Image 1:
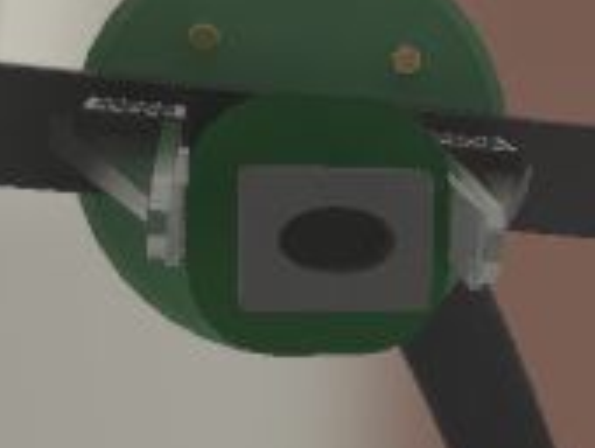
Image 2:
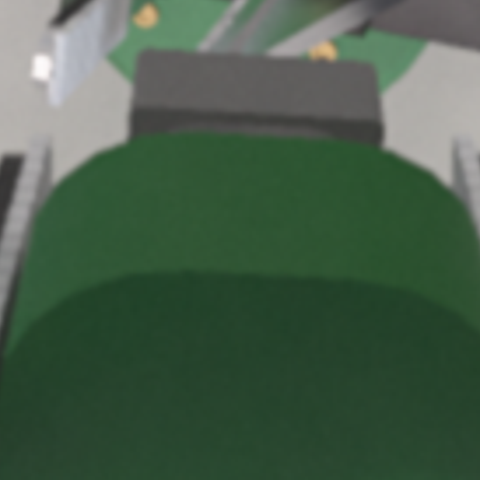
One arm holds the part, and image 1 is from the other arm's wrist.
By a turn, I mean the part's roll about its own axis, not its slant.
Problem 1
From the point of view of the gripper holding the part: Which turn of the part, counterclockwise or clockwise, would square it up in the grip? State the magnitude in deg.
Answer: 4° counterclockwise
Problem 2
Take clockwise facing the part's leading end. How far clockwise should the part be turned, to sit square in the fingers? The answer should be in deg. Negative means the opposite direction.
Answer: 4
